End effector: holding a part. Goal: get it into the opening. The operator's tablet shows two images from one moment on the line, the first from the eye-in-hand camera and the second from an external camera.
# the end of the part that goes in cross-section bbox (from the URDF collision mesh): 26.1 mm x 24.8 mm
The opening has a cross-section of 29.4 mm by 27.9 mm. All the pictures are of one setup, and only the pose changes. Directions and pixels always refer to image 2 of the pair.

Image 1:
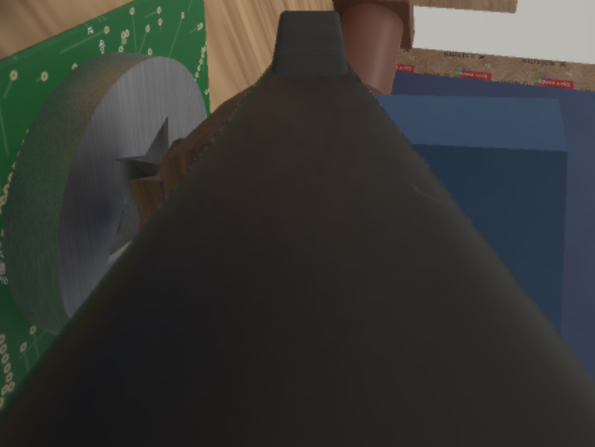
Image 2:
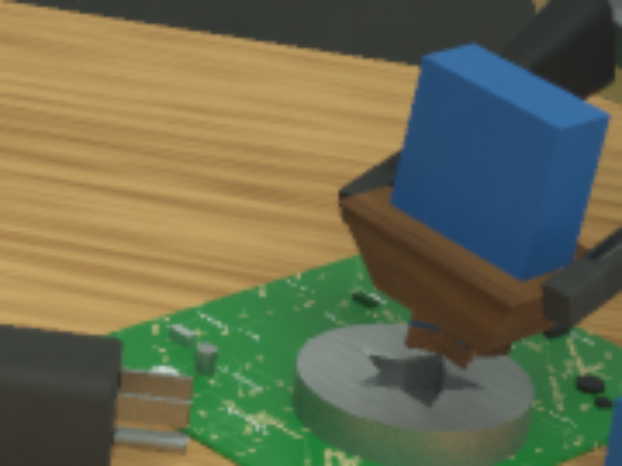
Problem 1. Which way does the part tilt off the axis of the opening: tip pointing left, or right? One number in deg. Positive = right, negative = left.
-4.6
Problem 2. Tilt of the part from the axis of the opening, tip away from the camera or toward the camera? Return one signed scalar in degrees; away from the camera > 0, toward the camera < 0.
+3.1
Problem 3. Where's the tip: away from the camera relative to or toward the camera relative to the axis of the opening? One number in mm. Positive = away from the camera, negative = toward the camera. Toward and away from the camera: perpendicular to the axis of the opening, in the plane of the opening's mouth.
+4.7
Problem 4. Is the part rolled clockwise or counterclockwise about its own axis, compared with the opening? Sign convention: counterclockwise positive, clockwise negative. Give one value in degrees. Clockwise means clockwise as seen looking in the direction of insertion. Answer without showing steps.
0.0
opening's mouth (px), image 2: (414, 375)
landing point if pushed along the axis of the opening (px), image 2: (448, 372)

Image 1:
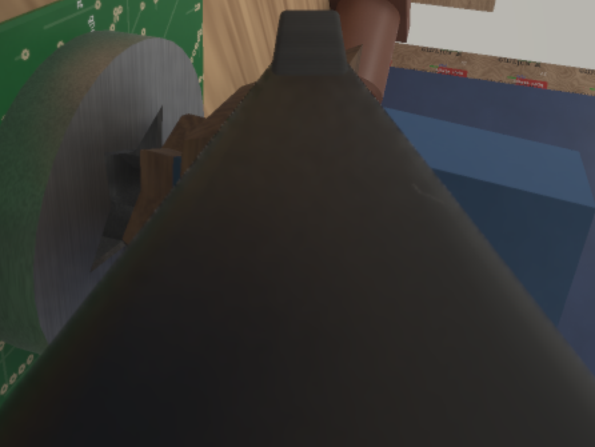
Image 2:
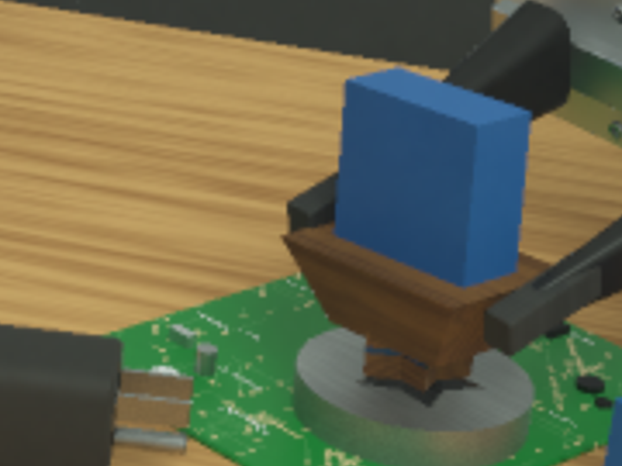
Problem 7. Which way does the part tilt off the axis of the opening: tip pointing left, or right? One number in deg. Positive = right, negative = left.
+3.1
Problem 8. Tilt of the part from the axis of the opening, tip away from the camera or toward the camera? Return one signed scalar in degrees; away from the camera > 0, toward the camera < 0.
-2.6
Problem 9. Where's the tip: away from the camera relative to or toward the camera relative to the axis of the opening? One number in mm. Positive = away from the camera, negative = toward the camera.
-2.8
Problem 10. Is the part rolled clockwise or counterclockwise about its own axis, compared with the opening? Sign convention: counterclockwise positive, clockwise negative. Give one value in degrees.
-2.1
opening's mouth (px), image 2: (414, 375)
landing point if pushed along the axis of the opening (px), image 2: (412, 380)

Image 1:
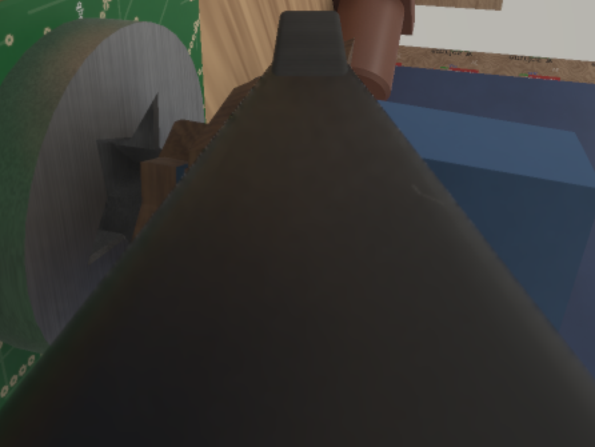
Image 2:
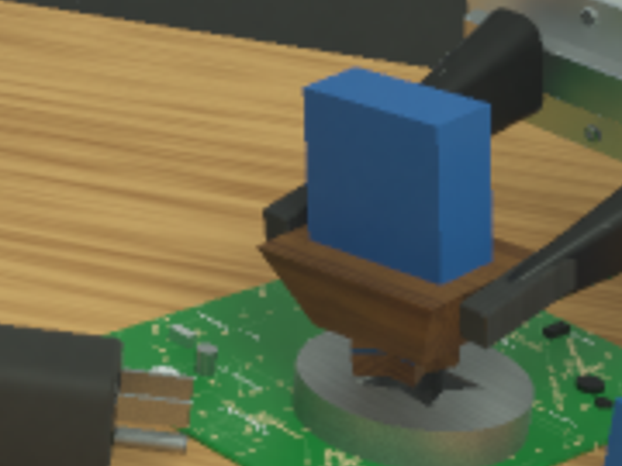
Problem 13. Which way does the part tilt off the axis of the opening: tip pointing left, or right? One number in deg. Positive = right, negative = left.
+8.5
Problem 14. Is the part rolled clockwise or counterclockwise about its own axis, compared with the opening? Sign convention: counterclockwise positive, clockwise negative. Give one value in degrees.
0.0
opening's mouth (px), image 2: (414, 375)
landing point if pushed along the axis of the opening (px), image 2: (400, 373)
